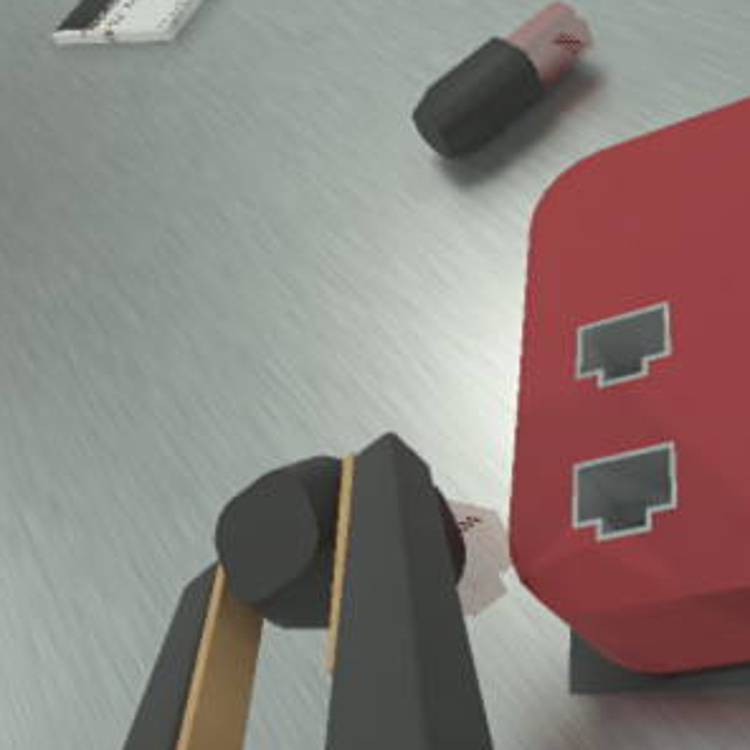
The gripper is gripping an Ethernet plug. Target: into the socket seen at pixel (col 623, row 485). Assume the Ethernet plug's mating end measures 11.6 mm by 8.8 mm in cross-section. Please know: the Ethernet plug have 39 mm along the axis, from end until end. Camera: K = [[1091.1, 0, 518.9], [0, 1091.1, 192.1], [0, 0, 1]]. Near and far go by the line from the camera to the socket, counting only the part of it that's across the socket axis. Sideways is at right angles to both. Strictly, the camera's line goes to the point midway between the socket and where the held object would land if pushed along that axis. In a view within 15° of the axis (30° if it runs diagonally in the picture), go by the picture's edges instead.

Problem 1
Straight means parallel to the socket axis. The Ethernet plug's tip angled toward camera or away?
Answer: away
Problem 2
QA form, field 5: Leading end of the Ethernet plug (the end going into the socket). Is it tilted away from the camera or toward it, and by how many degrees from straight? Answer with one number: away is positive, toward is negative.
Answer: 17°
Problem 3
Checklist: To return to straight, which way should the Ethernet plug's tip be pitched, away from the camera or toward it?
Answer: The tip should be pitched 17° toward the camera.
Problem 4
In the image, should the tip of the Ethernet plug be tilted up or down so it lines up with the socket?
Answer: down
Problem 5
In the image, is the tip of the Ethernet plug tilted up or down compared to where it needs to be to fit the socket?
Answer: up
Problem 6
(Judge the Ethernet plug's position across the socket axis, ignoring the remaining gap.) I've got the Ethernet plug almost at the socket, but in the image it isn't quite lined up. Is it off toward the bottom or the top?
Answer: bottom
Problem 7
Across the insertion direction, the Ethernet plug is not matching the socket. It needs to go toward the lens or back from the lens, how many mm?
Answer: Toward the lens, 6.1 mm.
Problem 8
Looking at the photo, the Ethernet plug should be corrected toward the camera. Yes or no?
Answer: Yes
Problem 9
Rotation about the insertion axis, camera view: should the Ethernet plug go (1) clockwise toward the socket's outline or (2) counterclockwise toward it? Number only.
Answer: 1
